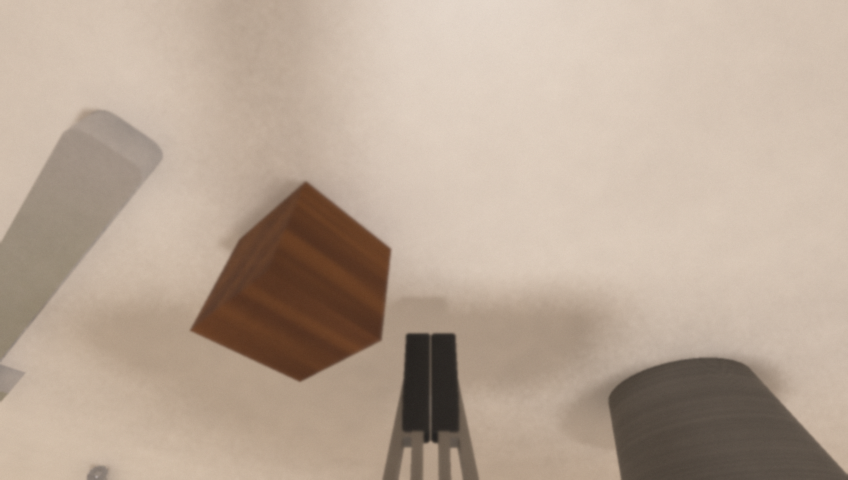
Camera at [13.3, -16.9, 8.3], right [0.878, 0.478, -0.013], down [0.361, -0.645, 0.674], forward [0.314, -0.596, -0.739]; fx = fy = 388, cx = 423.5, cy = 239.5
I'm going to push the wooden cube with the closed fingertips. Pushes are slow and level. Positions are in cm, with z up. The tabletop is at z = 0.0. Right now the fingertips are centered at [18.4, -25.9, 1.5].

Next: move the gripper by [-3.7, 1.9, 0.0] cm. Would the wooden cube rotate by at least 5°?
Yes.

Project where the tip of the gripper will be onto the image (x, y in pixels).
[337, 259]

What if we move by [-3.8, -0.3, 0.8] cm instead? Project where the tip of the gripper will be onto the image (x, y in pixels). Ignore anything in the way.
[303, 332]

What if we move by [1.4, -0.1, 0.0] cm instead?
[468, 353]
